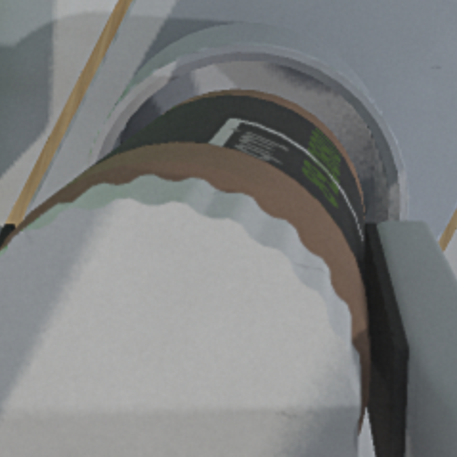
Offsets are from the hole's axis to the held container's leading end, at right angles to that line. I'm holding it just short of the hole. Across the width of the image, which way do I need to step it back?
To the right.
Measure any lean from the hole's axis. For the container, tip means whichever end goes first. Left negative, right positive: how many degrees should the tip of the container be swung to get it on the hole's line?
-6°
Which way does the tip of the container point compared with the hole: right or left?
Right
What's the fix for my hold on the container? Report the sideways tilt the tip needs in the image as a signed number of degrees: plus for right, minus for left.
-6°
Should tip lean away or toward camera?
toward
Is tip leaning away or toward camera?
away
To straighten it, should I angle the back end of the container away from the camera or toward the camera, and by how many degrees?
Away from the camera, 4 degrees
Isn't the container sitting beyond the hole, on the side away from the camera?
No
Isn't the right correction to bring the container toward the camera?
No
